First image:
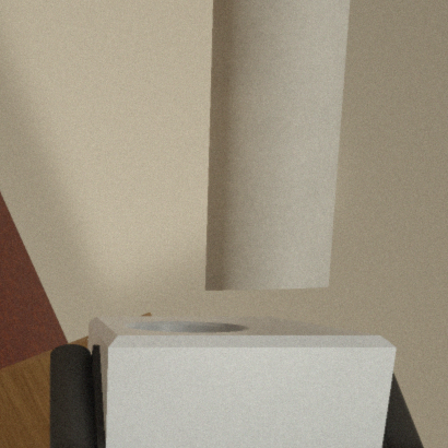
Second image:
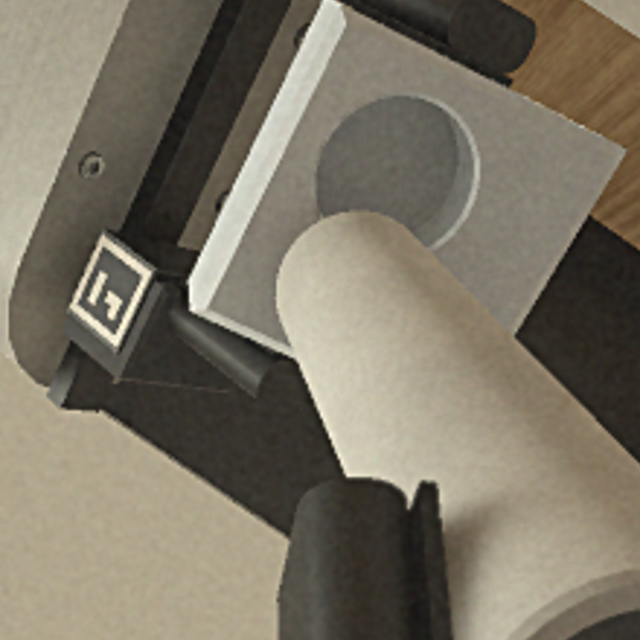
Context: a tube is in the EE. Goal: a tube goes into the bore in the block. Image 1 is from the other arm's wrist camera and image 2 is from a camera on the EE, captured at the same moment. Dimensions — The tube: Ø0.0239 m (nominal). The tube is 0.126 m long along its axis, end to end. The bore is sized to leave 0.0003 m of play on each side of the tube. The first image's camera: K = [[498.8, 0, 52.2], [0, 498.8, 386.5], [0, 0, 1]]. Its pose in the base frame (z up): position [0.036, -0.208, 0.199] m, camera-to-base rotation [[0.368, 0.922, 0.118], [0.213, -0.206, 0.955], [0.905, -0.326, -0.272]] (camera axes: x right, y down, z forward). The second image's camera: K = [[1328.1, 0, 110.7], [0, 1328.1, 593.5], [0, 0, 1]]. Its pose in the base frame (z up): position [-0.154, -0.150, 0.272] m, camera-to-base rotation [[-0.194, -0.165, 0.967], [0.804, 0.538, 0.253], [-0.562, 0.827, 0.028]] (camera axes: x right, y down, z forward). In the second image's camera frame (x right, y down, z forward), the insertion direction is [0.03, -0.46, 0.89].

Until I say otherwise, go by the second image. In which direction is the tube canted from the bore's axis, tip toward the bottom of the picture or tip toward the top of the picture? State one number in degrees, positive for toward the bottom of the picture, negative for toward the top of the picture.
+1
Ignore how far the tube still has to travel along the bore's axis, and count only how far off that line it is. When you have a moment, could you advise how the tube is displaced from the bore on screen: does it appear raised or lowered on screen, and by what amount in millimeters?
Lowered, 15 mm
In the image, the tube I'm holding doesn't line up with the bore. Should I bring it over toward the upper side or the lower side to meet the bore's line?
upper
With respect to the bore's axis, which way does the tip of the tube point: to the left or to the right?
Left
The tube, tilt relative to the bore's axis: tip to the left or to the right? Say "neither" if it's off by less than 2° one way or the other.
neither
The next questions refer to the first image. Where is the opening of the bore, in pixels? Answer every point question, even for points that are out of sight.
(185, 326)
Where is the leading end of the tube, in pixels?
(264, 288)
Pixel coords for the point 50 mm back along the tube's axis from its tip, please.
(277, 22)
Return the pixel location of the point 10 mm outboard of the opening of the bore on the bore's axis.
(187, 278)
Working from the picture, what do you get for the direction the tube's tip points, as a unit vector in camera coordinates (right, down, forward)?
[0.03, 0.98, 0.20]
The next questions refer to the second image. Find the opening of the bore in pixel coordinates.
(395, 180)
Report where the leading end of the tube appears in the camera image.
(352, 289)
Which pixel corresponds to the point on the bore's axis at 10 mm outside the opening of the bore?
(405, 193)
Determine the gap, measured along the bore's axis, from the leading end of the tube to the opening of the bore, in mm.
8 mm
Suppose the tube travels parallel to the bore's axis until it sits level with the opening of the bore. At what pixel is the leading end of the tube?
(346, 276)
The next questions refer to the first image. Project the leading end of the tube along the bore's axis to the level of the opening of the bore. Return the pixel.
(260, 326)
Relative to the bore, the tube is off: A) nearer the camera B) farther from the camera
B
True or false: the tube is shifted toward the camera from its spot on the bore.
False
